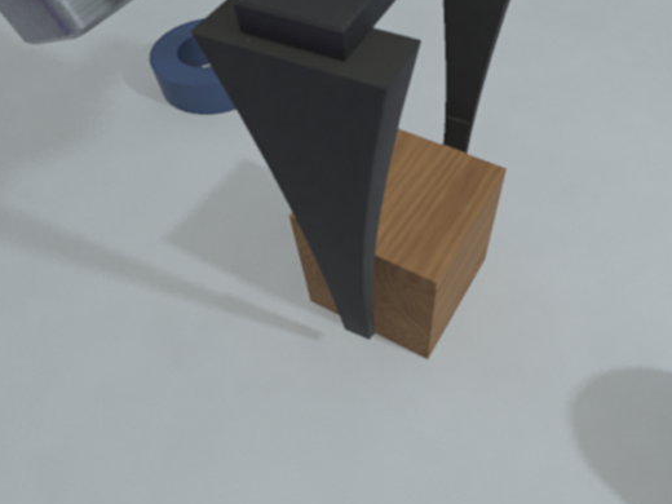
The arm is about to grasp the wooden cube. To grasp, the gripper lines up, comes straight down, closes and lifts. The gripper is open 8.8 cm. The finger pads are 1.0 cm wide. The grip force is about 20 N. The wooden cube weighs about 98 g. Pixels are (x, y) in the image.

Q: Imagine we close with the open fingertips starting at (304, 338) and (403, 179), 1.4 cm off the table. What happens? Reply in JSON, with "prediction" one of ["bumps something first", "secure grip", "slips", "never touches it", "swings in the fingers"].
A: {"prediction": "secure grip"}
